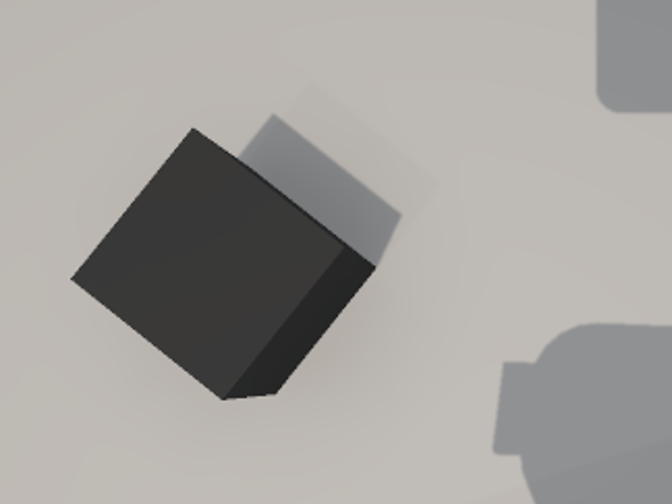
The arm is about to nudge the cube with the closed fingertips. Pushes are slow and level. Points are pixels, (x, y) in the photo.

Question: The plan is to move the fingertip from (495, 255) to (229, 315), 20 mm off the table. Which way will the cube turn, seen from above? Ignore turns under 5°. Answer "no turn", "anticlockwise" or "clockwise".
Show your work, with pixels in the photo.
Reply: In the photo, it goes mostly left.
The center of mass is at (238, 272). Projected to the push's height, it's at (242, 274).
The push's line passes below the center of mass.
Pushing left, below the center of mass, turns it clockwise.
Answer: clockwise
